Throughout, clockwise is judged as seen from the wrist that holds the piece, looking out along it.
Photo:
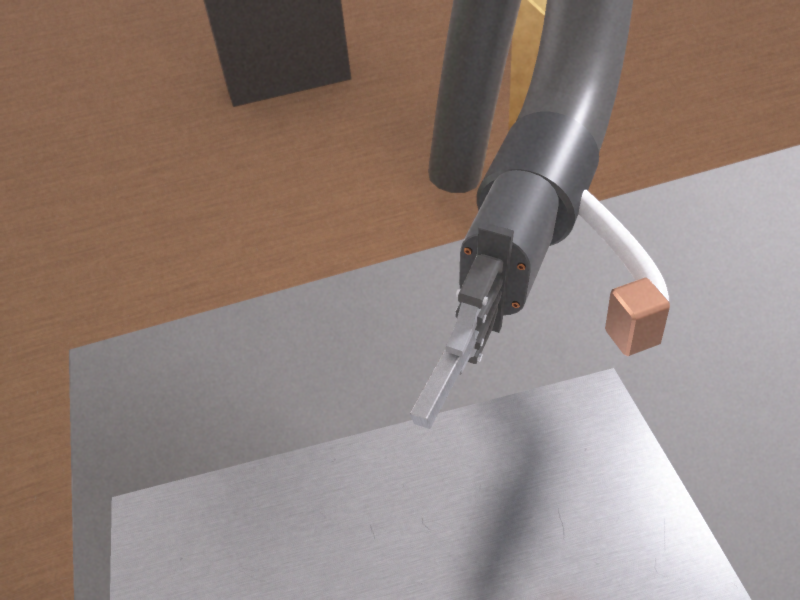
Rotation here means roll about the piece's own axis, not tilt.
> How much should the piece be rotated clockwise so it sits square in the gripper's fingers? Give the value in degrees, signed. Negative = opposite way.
-11
